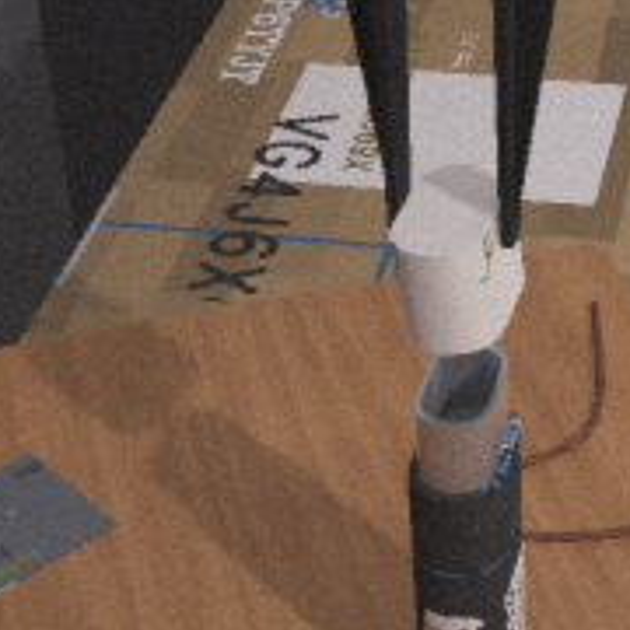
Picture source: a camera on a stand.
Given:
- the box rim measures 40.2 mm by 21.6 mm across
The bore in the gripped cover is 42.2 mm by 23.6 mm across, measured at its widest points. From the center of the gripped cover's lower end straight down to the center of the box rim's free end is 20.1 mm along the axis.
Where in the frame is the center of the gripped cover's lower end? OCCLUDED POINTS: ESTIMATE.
(466, 306)
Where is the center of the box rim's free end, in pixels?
(461, 382)
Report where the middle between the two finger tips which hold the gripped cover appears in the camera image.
(455, 237)
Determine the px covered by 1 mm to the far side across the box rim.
2.2
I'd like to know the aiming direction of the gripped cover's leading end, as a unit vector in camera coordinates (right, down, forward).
[0.12, 0.81, 0.57]
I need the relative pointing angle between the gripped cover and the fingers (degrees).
7
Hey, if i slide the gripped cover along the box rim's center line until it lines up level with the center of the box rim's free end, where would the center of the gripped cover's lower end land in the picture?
(469, 364)
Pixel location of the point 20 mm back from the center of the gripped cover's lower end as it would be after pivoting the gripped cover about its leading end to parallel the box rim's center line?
(464, 246)
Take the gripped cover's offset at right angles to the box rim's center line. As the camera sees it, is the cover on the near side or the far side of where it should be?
the far side
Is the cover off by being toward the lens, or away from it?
Away from the lens, 8.4 mm.
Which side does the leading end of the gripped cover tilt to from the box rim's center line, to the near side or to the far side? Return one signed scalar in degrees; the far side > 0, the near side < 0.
-1
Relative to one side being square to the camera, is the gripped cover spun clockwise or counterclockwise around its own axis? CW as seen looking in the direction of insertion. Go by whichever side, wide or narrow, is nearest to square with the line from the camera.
Clockwise
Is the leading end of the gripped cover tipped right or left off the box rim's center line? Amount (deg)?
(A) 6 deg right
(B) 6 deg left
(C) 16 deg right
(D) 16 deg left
A
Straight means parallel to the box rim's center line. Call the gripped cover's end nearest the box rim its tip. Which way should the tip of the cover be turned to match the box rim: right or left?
Left
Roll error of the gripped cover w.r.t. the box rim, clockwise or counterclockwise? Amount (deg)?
2 deg clockwise
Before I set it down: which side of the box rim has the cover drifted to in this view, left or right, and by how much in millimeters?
Right, 2.3 millimeters
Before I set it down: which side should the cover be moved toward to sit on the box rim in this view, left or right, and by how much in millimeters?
Left, 2.3 millimeters
